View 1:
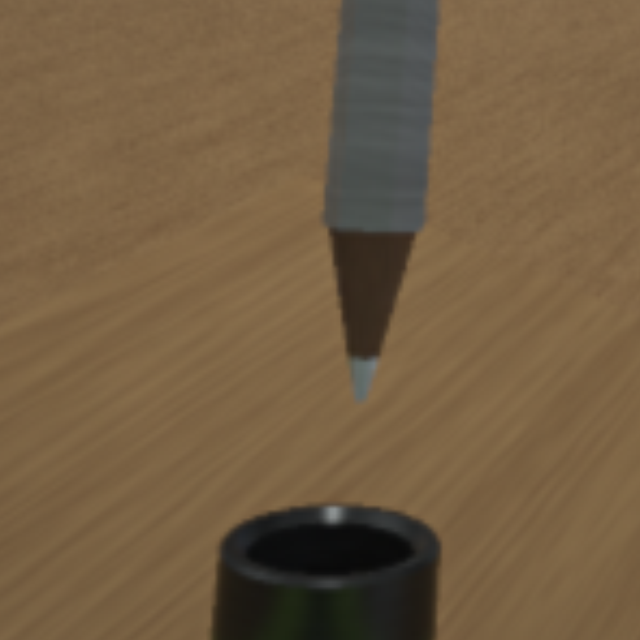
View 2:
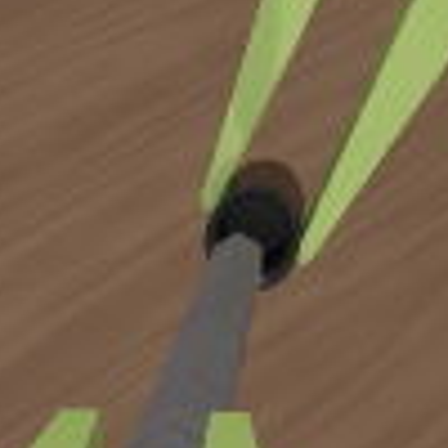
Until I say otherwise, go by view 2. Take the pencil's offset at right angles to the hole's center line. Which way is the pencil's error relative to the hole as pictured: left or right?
Left

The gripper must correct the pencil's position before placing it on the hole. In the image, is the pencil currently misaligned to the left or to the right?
To the left
